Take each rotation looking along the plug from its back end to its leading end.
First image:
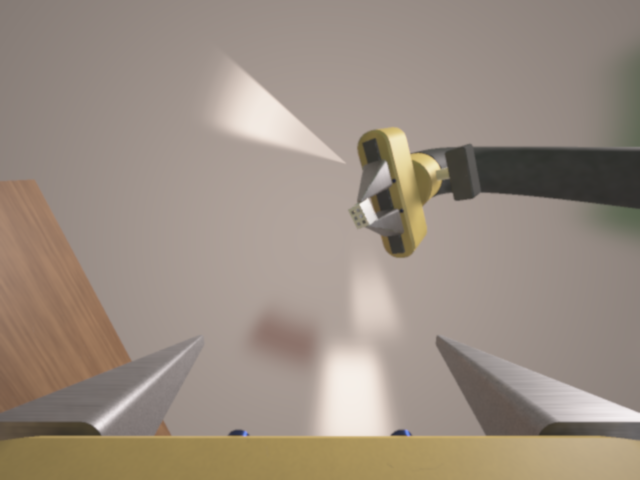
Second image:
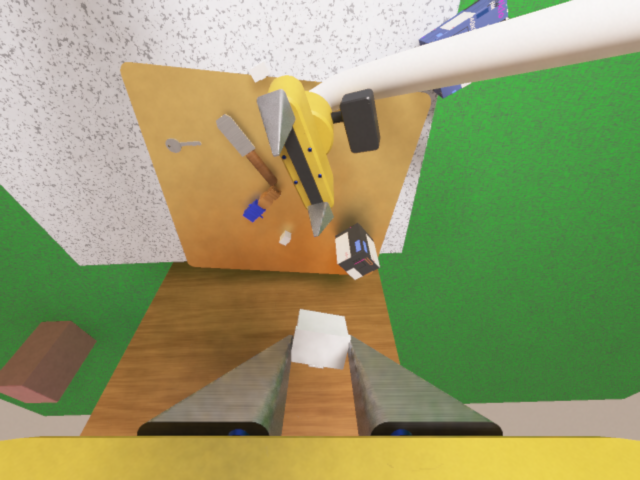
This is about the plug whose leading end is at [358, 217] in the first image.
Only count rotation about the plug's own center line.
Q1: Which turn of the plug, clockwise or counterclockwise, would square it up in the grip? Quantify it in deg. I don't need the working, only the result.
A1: 11 degrees counterclockwise
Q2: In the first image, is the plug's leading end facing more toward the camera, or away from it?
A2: Toward
